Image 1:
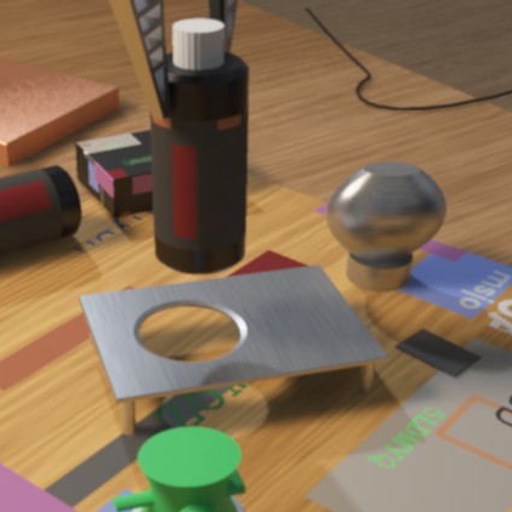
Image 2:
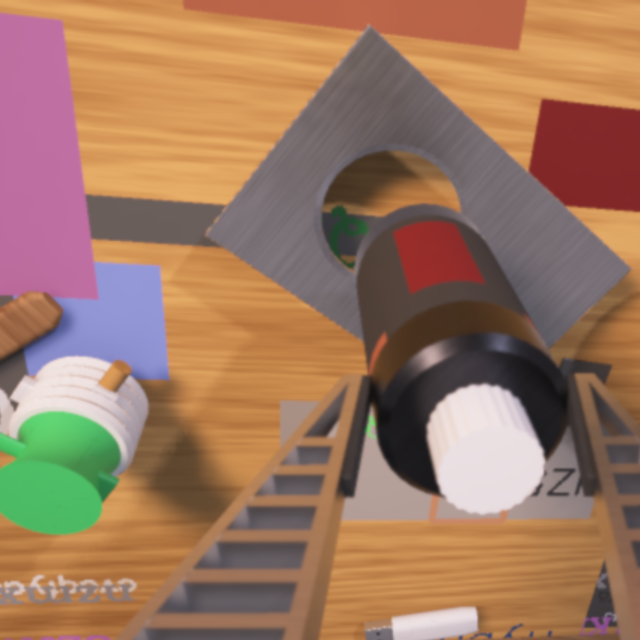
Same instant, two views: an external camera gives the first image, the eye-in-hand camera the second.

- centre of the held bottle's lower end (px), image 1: (200, 256)
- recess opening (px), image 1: (190, 329)
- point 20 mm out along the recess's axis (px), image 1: (190, 285)
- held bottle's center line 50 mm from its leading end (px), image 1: (199, 125)
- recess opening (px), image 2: (392, 221)
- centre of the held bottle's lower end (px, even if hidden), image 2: (422, 266)
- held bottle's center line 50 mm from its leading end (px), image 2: (455, 364)
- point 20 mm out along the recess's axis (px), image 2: (397, 249)
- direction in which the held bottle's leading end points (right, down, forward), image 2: [-0.18, -0.49, 0.85]
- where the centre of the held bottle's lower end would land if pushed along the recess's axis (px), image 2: (411, 222)
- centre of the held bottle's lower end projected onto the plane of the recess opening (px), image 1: (198, 324)
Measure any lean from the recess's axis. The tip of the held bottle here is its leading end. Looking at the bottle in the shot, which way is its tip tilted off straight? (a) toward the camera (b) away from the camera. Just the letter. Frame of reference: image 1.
a
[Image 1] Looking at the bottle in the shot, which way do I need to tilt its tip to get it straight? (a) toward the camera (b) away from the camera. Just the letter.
b
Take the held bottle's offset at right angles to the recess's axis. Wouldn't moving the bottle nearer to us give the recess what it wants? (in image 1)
Yes
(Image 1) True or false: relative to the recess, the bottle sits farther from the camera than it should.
True
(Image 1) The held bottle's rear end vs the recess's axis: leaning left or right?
left
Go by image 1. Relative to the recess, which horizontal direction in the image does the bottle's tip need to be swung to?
Left
